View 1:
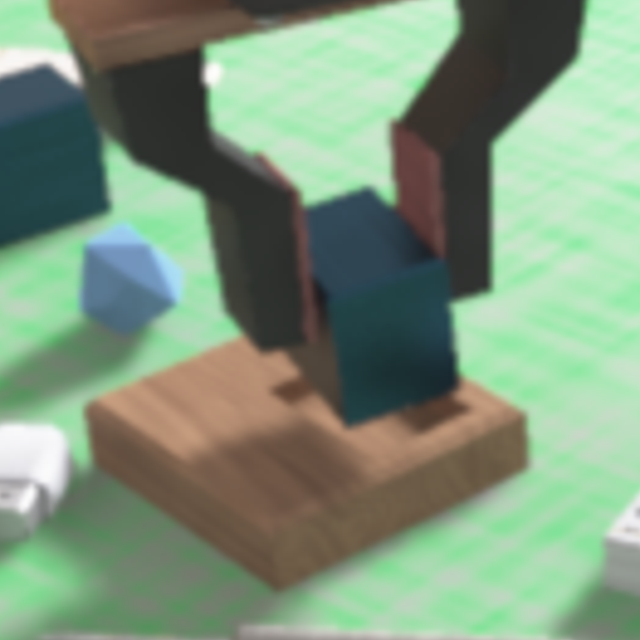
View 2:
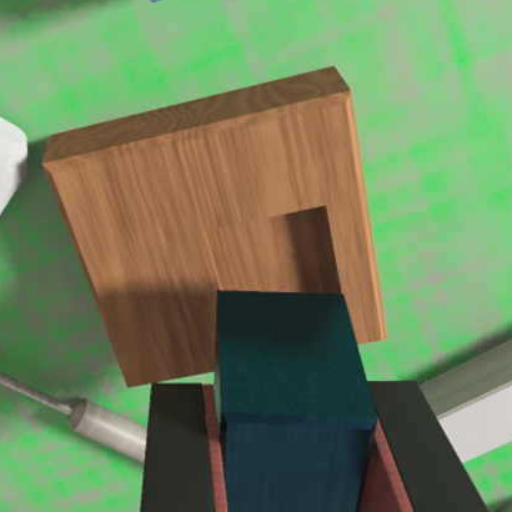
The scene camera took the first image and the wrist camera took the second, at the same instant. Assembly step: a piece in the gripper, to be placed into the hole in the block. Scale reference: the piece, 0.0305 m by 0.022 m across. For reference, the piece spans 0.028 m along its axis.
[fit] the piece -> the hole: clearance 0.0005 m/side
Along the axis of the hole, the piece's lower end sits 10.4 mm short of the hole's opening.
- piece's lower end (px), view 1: x=369, y=372
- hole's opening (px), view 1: x=369, y=400
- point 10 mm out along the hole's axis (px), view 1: x=365, y=352
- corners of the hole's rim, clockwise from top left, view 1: x=265, y=390, x=366, y=345, x=474, y=409, x=371, y=458
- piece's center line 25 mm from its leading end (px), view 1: x=352, y=252
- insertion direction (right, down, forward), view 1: [0.01, 0.84, 0.54]
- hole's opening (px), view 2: x=279, y=284
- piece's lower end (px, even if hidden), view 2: x=273, y=350
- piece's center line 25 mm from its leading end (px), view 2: x=288, y=472
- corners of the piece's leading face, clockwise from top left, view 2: x=222, y=290, x=336, y=294, x=320, y=405, x=217, y=401
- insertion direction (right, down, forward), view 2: [0.02, -0.44, 0.90]
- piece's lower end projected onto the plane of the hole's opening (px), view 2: x=265, y=313
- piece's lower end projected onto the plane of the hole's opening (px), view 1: x=374, y=422
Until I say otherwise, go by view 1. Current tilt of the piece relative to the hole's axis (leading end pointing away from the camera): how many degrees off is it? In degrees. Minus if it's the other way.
+3
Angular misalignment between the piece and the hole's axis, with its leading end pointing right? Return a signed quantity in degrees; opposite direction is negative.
+3
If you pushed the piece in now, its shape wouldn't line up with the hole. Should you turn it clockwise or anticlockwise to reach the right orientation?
Turn it anticlockwise.
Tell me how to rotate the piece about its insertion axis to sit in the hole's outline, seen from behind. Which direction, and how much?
Counterclockwise, 14 degrees
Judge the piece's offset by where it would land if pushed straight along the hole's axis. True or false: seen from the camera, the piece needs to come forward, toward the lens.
False
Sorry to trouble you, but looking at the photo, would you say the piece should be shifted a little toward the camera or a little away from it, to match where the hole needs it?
away
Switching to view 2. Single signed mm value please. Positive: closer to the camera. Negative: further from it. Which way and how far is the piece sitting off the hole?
-6.6
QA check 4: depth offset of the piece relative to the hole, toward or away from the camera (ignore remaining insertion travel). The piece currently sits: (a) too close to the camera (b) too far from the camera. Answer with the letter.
b
